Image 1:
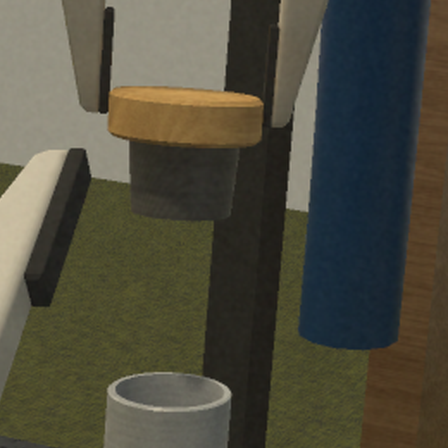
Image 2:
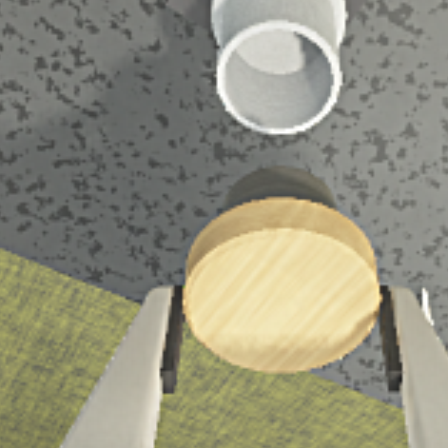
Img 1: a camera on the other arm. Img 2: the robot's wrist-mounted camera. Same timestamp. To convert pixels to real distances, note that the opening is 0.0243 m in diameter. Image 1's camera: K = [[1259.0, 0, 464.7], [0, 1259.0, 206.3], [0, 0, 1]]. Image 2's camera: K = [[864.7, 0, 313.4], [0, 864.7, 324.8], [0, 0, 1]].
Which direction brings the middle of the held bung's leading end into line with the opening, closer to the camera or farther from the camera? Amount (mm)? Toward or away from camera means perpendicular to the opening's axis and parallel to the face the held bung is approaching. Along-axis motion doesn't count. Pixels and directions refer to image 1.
5.9 mm closer

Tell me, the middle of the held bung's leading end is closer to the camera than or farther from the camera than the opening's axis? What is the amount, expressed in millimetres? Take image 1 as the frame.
5.9 mm farther

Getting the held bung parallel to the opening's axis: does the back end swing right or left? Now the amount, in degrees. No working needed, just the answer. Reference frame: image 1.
1.0° right
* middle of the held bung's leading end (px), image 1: (180, 211)
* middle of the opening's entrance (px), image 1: (170, 390)
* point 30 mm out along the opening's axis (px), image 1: (179, 261)
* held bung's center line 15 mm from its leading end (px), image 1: (184, 146)
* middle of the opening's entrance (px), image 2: (278, 81)
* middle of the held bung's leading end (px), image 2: (280, 214)
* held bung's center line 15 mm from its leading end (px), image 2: (281, 264)
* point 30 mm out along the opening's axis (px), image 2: (278, 158)
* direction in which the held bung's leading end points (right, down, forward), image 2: [-0.04, -0.70, 0.71]
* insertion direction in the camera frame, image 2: [-0.03, -0.70, 0.71]
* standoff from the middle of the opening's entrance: 40.1 mm
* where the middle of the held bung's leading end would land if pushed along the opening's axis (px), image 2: (280, 105)
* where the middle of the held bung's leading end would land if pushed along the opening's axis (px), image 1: (168, 382)
